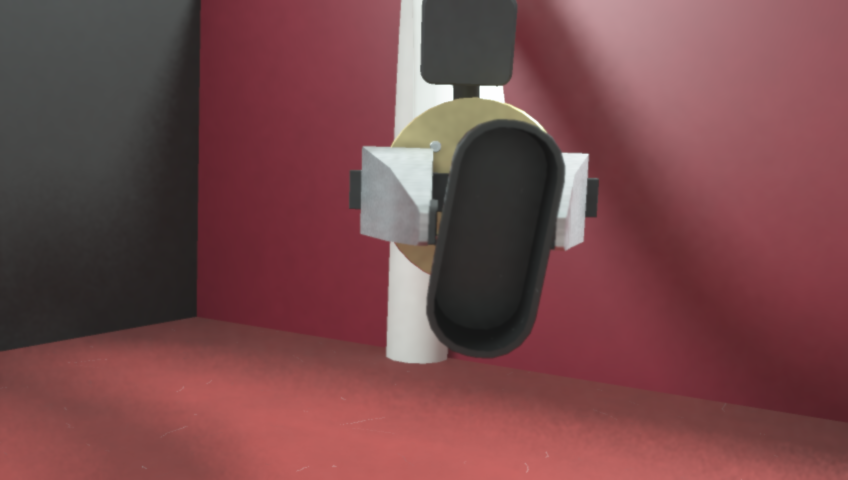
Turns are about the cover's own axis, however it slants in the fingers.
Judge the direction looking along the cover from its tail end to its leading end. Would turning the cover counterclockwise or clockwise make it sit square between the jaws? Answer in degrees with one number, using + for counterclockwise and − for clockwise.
-9
